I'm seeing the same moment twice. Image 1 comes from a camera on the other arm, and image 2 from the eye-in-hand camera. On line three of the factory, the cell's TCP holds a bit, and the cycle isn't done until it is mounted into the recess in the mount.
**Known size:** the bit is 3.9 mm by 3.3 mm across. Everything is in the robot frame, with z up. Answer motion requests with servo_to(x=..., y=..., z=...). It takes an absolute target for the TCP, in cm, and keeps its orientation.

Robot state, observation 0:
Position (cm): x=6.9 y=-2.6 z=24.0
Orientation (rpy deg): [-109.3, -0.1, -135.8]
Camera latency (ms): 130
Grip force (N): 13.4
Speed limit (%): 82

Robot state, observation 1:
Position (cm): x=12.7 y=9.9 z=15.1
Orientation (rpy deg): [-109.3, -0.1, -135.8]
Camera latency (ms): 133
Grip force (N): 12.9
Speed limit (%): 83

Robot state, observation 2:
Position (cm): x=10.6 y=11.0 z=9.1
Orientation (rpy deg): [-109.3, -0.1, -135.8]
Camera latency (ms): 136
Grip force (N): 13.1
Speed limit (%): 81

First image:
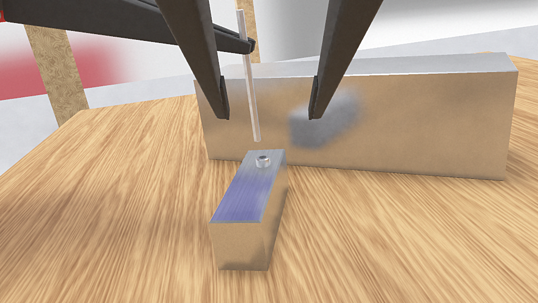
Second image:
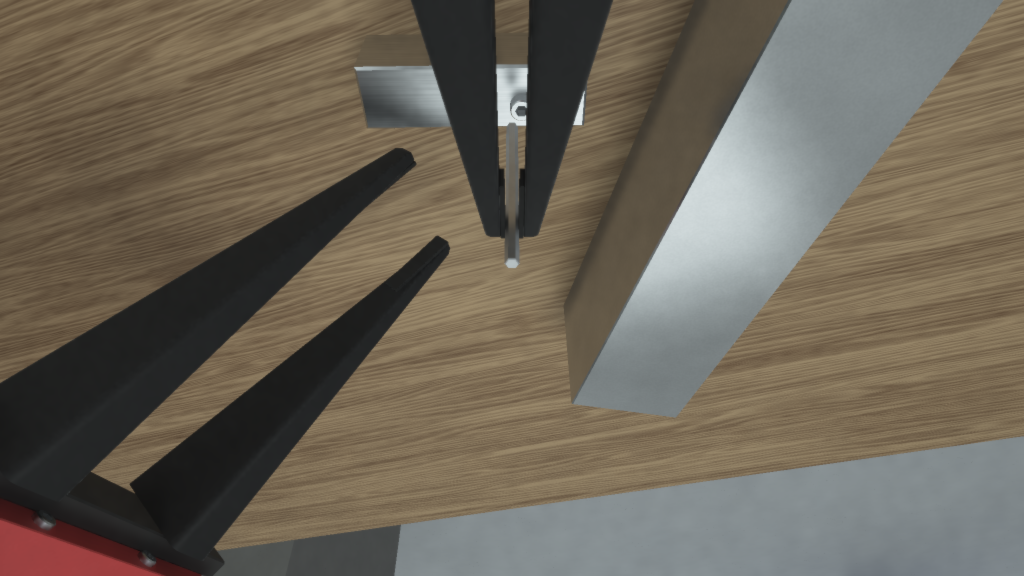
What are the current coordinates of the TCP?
x=10.6 y=11.0 z=9.1

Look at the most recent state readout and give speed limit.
81%

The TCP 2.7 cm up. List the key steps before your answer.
Now at x=10.6 y=11.0 z=9.1
Move by x=0.0 y=0.0 z=2.7
x: 10.6 + 0.0 = 10.6
y: 11.0 + 0.0 = 11.0
z: 9.1 + 2.7 = 11.8
Answer: servo_to(x=10.6, y=11.0, z=11.8)

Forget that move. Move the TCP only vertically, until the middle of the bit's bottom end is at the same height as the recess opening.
servo_to(x=10.6, y=11.0, z=8.0)

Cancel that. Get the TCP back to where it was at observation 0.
servo_to(x=6.9, y=-2.6, z=24.0)
